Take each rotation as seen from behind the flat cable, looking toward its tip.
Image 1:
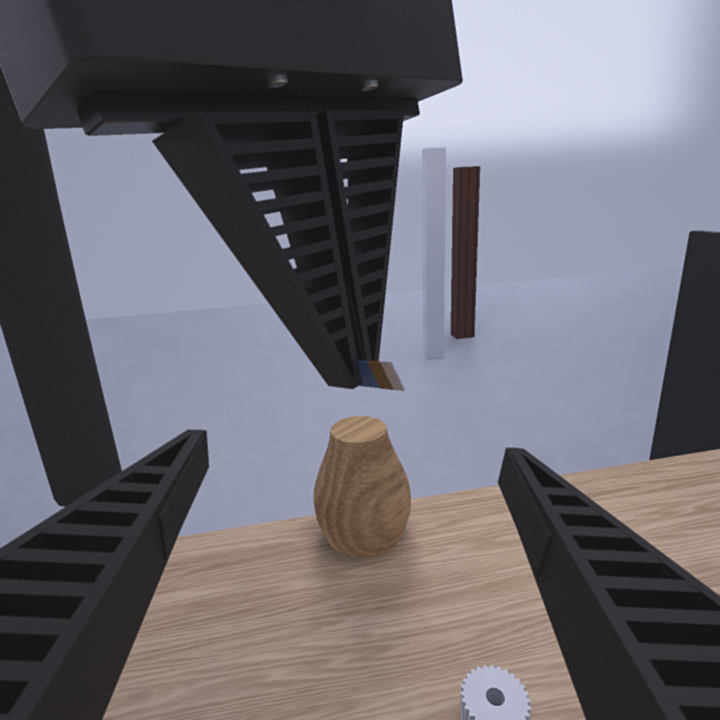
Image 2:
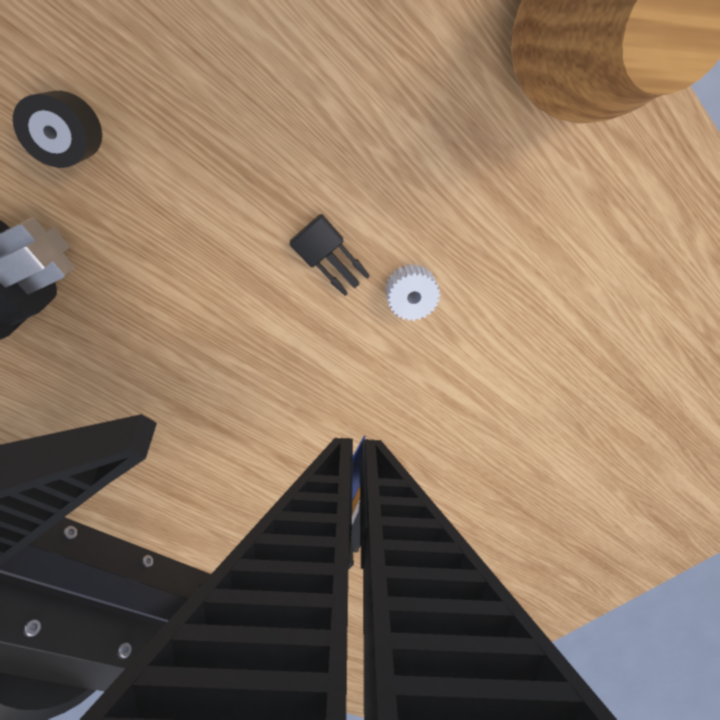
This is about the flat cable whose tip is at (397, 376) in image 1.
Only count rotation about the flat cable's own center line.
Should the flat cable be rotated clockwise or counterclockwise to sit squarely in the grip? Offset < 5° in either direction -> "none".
Counterclockwise
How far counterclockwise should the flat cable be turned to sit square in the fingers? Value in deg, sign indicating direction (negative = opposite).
17
